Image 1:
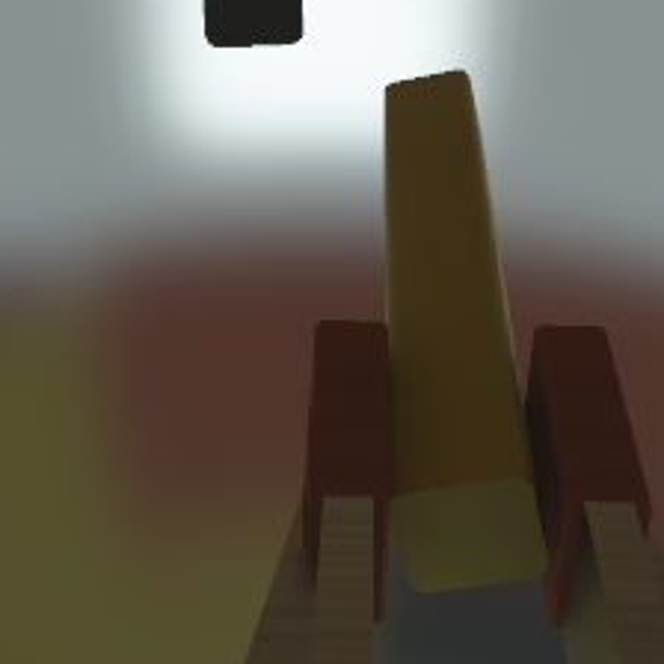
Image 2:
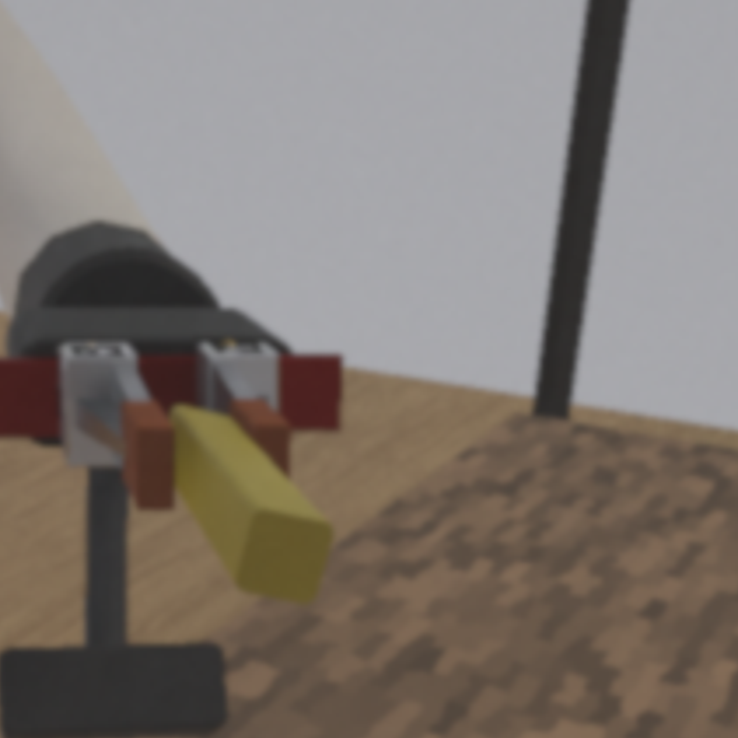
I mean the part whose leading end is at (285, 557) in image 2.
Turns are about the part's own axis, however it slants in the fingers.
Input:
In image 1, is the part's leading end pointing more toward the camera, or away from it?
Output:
away

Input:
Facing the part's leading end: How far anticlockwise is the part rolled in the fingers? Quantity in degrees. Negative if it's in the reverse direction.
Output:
-14

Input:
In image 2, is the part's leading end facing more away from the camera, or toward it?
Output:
toward

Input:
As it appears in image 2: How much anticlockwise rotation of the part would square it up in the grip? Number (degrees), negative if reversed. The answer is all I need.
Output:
+14
